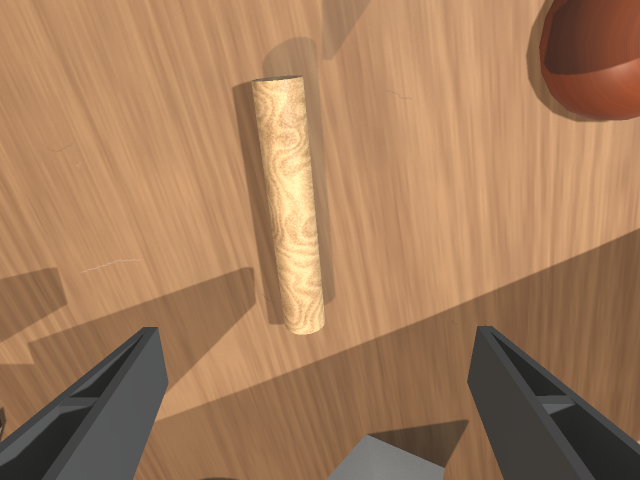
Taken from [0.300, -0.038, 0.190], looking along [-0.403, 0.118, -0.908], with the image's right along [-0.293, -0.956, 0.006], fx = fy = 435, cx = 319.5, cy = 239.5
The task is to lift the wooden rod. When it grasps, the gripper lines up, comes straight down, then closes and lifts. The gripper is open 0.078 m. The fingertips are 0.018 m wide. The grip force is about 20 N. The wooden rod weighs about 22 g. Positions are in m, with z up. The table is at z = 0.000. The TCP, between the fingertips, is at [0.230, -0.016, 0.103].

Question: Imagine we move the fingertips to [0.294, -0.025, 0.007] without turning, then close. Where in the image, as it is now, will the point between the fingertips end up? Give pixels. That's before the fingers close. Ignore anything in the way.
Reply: [291, 63]

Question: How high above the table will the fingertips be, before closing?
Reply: 0.007 m

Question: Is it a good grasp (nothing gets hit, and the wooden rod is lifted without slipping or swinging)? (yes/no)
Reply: yes

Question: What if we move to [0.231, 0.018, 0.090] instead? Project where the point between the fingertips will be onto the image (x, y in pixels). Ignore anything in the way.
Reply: [202, 353]

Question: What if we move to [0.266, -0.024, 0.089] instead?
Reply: [307, 201]

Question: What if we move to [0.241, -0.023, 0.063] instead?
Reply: [327, 244]

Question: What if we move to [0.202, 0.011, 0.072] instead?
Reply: [267, 376]
